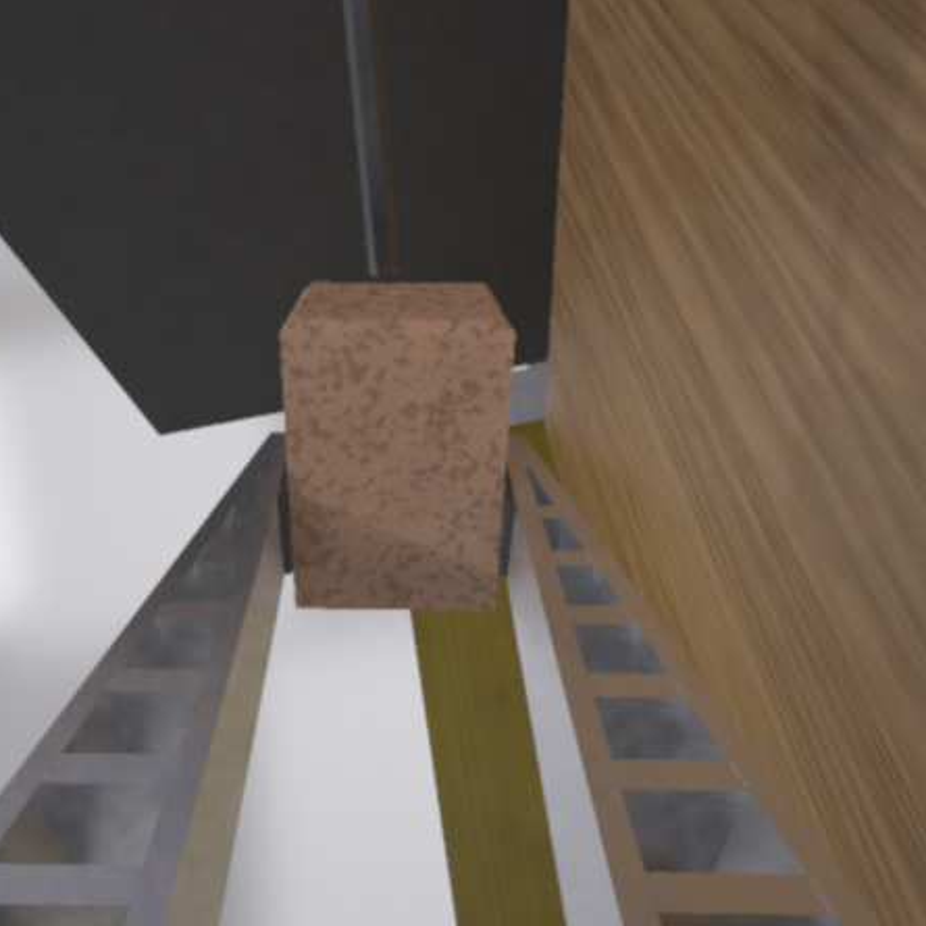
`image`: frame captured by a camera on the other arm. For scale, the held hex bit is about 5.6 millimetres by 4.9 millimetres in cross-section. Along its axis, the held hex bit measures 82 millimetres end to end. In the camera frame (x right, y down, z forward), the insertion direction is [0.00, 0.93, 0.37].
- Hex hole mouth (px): [382, 292]
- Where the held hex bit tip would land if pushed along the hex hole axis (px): [384, 285]
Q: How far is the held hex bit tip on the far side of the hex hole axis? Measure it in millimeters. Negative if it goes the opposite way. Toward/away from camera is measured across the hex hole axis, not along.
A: 6.7
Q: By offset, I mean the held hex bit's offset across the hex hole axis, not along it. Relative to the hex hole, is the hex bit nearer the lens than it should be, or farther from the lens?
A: Farther
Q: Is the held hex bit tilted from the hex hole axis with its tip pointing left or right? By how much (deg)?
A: Right, 5 deg
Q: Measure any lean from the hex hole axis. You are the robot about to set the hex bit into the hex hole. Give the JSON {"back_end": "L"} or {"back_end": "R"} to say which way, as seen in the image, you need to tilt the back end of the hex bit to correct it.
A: {"back_end": "R"}
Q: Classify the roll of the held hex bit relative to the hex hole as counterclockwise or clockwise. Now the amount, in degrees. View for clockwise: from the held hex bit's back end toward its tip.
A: Hard to tell from this view: probably between 14 deg clockwise and 19 deg counterclockwise. I'd look again from closer, or from another side.
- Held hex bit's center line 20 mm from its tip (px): [374, 161]
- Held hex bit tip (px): [384, 273]
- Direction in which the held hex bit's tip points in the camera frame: [0.09, 0.93, 0.35]
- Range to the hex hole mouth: 13.0 cm
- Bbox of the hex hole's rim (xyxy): [366, 289, 399, 295]
